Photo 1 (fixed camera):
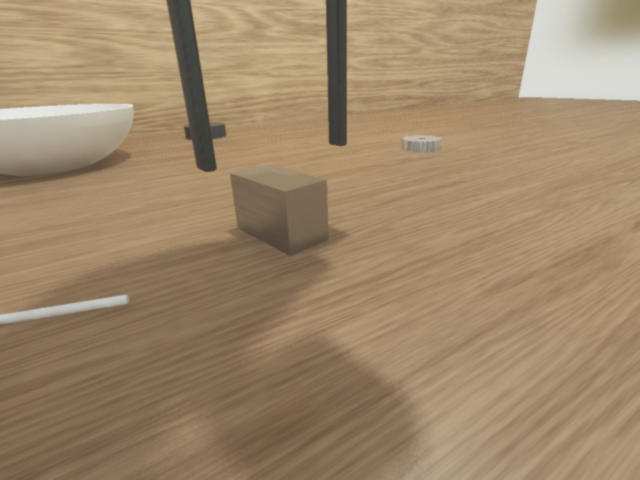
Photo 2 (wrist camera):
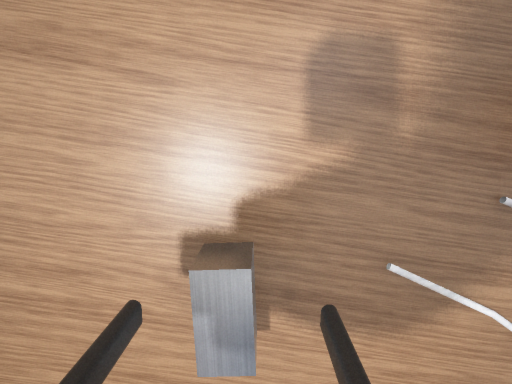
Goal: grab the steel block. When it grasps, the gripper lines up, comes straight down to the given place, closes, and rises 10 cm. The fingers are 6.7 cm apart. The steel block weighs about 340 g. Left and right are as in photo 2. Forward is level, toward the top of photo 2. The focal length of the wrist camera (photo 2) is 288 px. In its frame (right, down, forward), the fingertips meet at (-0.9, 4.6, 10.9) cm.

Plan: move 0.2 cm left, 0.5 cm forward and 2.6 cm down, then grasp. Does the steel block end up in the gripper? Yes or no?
Yes
